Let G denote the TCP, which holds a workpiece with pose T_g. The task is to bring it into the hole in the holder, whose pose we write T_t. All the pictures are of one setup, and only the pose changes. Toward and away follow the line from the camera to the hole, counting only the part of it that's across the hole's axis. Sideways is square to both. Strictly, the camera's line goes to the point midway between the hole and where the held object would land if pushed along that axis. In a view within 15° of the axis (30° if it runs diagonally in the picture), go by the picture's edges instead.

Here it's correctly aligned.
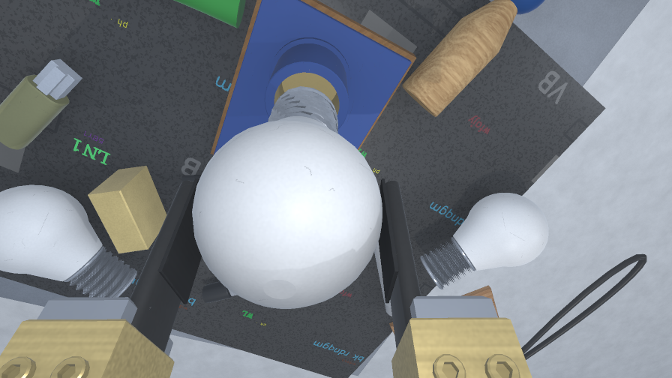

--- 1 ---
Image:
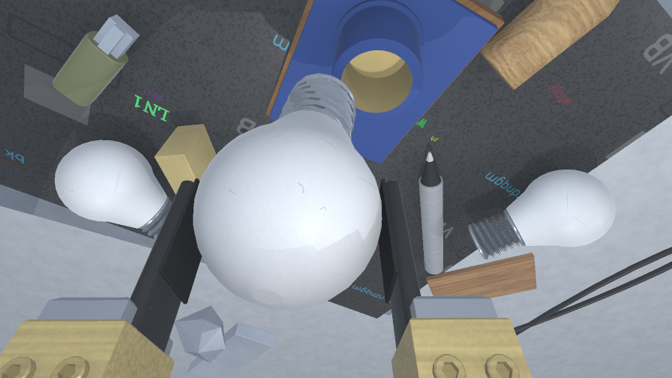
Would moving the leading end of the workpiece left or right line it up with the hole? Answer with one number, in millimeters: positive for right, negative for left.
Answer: 19.3
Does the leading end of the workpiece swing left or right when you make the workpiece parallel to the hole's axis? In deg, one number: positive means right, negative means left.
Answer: -2
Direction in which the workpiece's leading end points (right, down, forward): [0.12, -0.70, 0.71]
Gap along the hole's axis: 9.9 mm

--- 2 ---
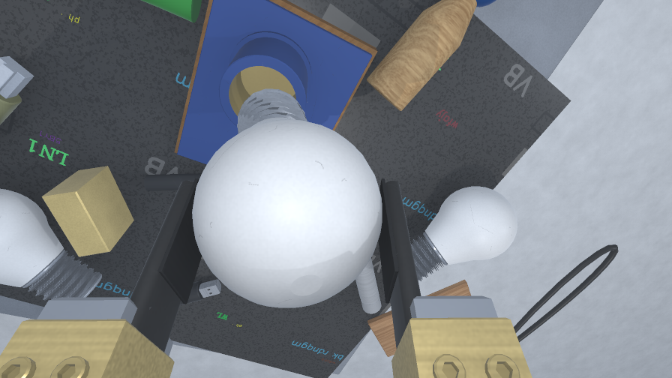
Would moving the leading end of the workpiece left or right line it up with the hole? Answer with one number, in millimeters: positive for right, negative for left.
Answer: -5.4
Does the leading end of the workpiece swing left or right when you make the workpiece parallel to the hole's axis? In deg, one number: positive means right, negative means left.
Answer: 11
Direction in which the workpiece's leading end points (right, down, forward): [-0.24, -0.59, 0.77]
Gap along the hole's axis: 12.1 mm

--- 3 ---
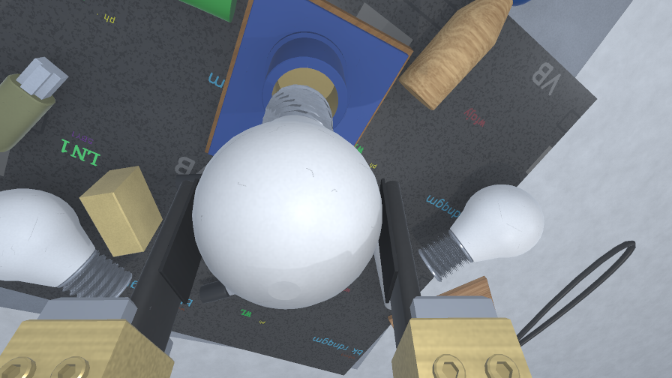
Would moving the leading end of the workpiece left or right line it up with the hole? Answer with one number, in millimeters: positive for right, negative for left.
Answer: 2.0
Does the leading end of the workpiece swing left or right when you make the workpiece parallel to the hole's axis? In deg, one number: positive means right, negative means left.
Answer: 0
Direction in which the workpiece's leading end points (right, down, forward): [-0.05, -0.63, 0.77]
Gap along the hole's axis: 10.2 mm

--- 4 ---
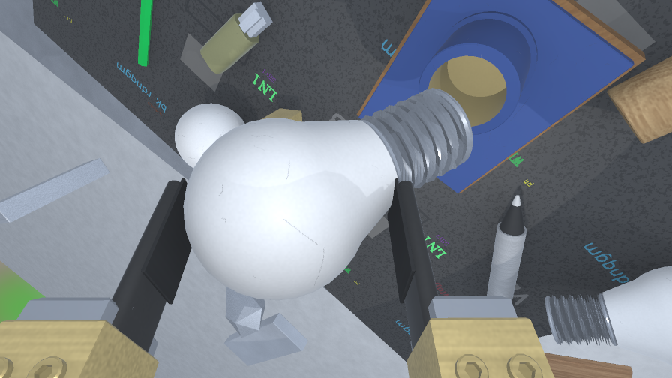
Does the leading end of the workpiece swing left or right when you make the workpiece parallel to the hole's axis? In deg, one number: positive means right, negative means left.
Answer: -29
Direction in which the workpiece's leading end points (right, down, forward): [0.87, -0.43, 0.23]
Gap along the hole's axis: 28.4 mm

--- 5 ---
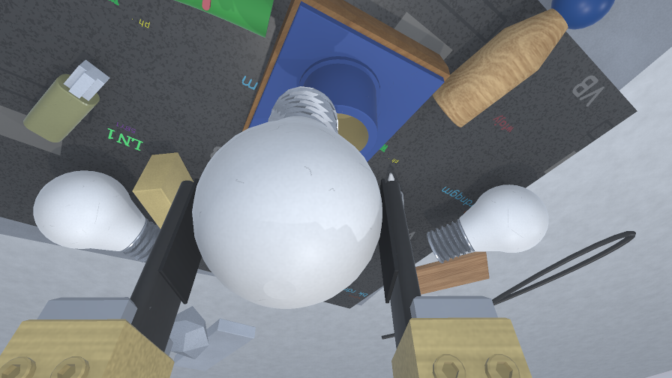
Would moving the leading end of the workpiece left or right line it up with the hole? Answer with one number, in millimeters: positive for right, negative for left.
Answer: 13.8
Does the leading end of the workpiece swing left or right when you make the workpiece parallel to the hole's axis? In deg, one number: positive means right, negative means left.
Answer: 1
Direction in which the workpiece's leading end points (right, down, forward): [-0.01, -0.62, 0.79]
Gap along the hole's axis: 3.7 mm

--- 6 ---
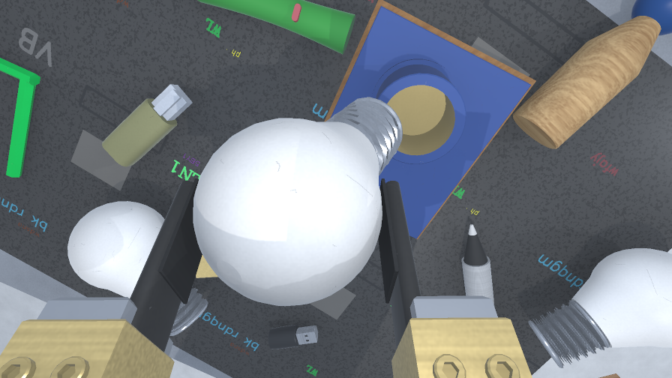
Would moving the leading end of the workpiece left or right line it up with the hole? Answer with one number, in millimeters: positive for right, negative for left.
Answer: 17.3
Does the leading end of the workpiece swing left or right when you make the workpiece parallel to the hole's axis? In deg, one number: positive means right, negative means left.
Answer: -19
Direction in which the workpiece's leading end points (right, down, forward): [0.46, -0.51, 0.73]
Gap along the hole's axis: 4.1 mm

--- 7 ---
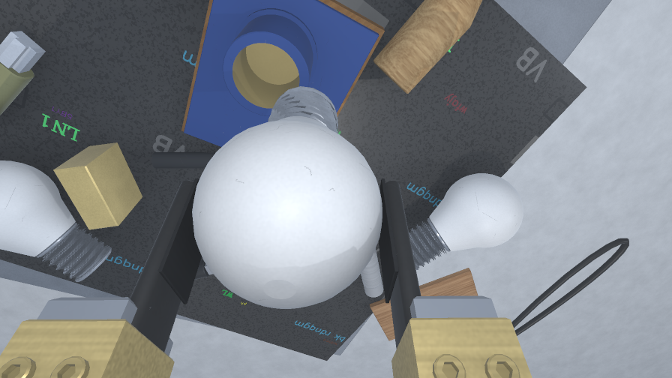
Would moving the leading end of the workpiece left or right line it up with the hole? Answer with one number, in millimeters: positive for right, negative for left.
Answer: -18.8
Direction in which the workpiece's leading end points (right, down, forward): [-0.01, -0.62, 0.79]
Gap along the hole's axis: 16.0 mm
